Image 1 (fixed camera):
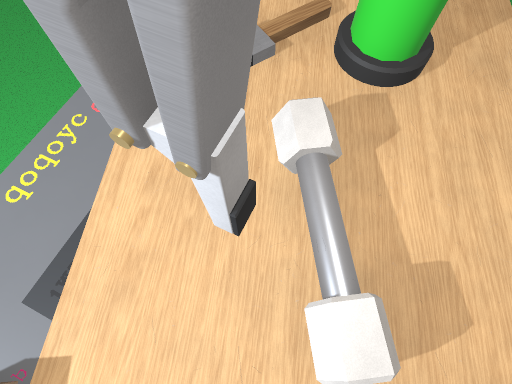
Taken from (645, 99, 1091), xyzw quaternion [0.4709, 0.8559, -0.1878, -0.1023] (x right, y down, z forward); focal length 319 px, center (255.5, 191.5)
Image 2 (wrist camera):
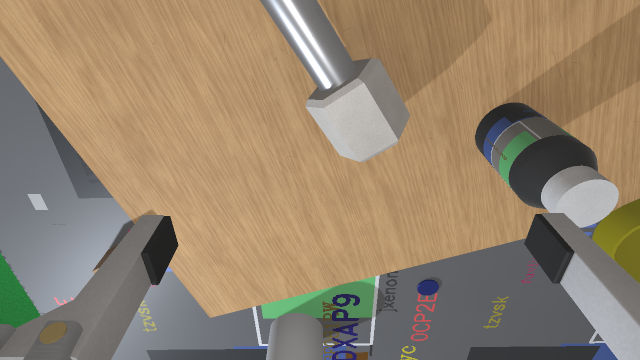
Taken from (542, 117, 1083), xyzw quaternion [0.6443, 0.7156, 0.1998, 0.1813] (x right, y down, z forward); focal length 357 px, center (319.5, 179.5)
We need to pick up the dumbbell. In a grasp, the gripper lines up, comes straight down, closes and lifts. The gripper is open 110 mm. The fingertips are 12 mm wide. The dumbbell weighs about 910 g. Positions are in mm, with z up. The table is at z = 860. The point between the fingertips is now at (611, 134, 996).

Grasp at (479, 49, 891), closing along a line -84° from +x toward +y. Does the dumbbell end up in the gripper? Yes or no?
No
